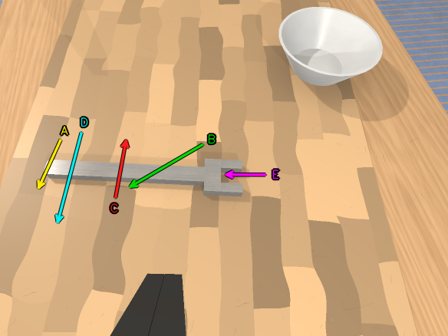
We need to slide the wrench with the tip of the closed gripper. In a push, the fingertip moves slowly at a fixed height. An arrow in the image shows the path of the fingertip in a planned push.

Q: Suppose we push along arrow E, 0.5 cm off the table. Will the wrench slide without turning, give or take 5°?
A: Yes
